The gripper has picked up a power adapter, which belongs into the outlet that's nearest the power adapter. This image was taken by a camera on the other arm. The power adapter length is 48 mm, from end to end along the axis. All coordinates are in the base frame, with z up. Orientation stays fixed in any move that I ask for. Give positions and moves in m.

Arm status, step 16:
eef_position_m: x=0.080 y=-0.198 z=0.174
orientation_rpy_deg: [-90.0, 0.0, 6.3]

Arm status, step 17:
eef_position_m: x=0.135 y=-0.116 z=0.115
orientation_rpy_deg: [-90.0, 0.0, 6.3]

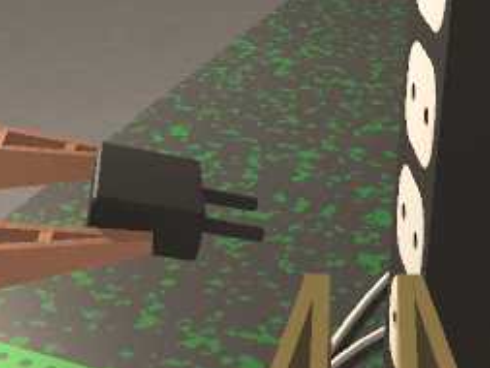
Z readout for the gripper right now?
0.115
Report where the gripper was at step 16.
x=0.080 y=-0.198 z=0.174
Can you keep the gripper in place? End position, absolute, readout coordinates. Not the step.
x=0.135 y=-0.116 z=0.115
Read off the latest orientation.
[-90.0, 0.0, 6.3]
